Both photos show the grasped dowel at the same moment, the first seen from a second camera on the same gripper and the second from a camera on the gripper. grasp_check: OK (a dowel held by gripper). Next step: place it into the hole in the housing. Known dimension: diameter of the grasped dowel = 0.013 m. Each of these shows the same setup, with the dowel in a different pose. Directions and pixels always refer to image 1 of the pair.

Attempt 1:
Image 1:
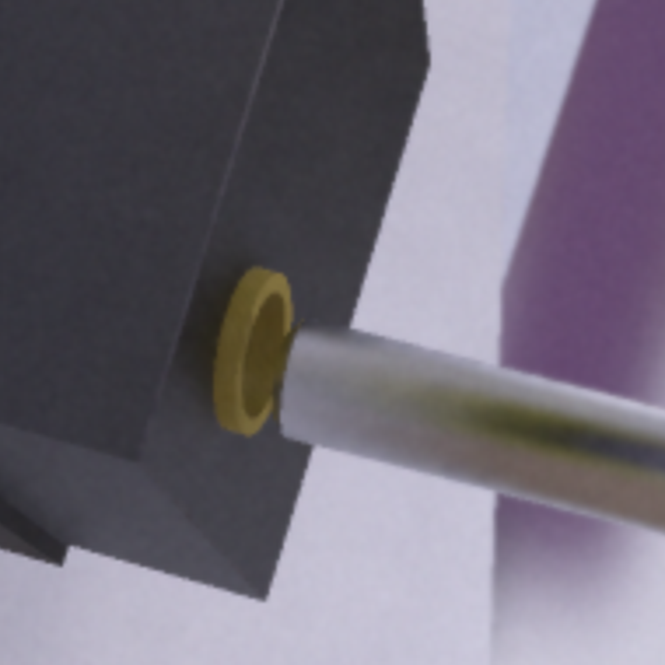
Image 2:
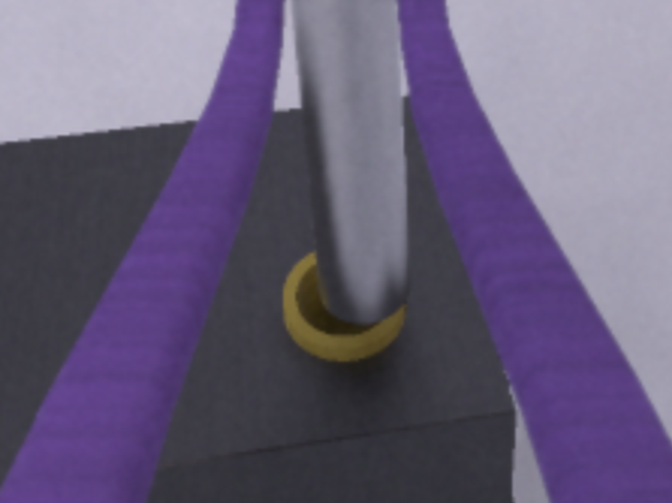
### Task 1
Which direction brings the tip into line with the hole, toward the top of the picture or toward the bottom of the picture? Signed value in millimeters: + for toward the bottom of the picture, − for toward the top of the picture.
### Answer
-1.4
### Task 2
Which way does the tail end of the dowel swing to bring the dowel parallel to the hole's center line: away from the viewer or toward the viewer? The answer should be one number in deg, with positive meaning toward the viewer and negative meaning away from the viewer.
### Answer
3
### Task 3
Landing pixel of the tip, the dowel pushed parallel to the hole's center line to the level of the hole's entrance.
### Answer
[251, 365]

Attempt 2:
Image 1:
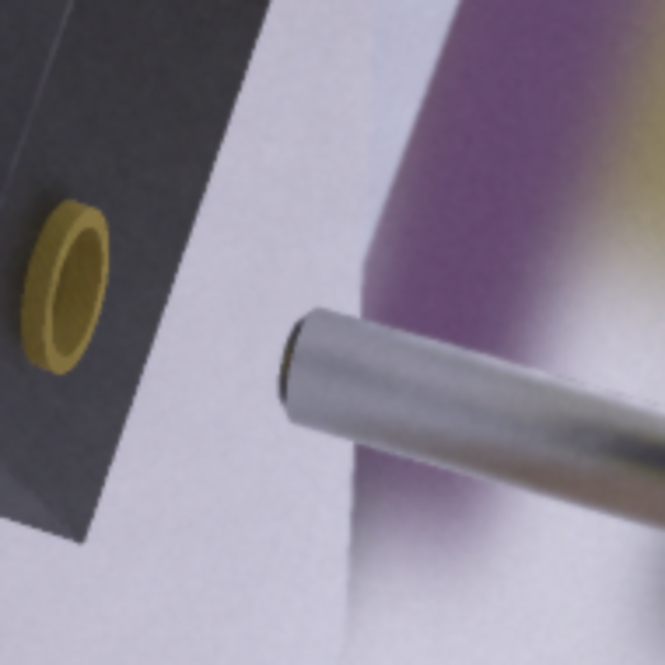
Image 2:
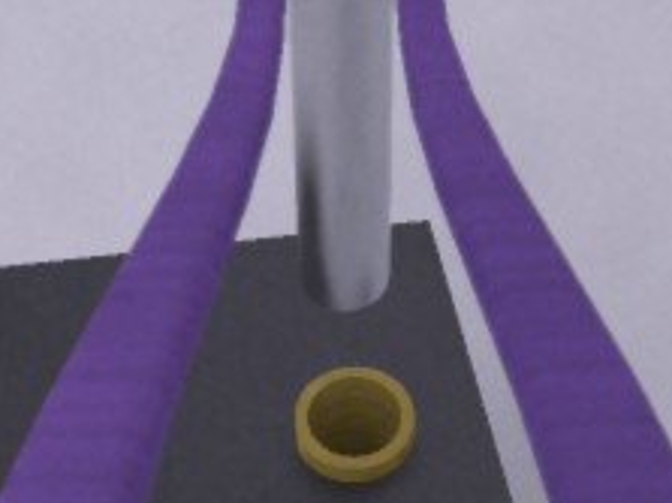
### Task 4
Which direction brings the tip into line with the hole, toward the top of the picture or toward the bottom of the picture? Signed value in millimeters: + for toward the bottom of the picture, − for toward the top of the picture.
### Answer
0.6
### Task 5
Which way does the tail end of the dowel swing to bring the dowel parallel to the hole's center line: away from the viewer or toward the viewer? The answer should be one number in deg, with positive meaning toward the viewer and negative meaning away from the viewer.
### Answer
-7
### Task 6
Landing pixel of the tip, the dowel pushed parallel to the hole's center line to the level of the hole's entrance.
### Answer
[83, 288]

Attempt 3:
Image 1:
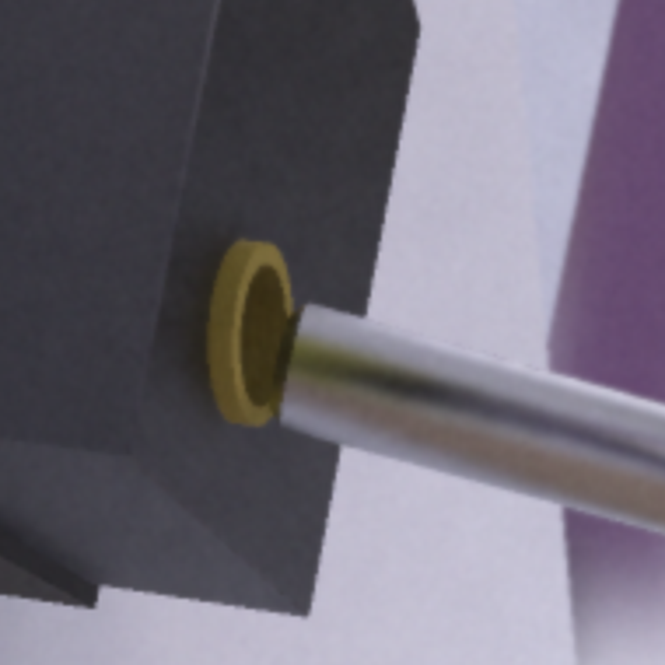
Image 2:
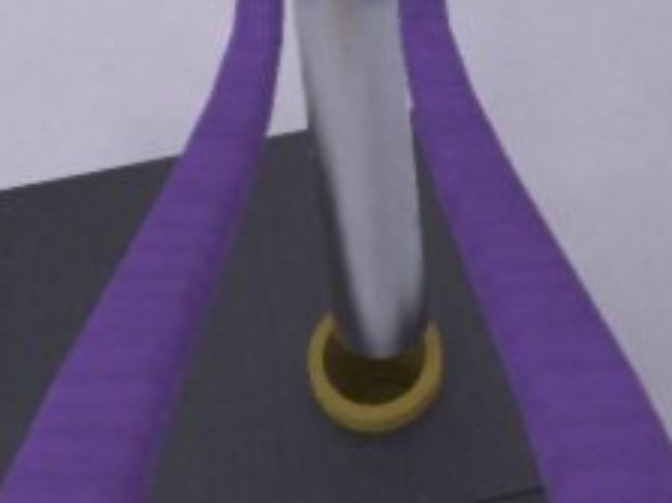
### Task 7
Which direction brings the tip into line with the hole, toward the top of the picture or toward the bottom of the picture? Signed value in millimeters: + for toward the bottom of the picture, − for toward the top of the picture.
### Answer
-2.3
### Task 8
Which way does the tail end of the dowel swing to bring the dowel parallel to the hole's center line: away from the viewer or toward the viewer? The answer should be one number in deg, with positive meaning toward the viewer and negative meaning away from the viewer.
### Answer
13
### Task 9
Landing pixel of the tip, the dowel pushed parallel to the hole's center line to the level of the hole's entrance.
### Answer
[267, 360]
